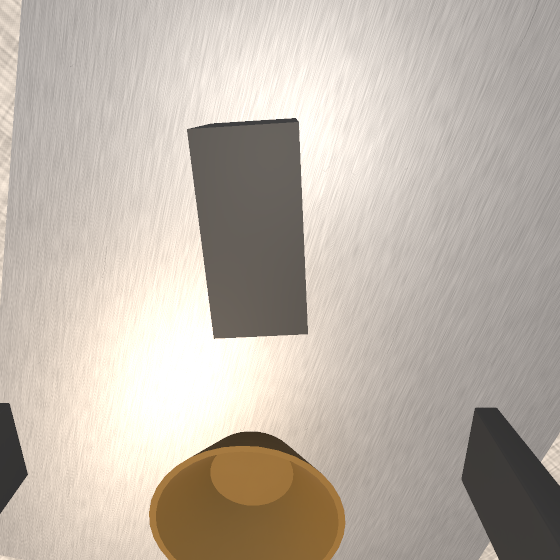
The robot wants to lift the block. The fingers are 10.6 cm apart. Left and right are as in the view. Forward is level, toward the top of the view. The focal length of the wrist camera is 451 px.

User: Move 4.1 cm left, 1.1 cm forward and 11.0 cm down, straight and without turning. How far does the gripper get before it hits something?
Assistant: About 10.1 cm

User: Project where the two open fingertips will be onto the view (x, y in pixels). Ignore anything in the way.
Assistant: (58, 254) and (291, 255)

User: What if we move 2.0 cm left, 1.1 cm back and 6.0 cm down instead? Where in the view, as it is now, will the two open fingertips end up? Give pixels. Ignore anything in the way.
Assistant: (60, 351) and (346, 353)

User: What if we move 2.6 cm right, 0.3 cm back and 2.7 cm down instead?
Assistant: (160, 386) and (522, 390)
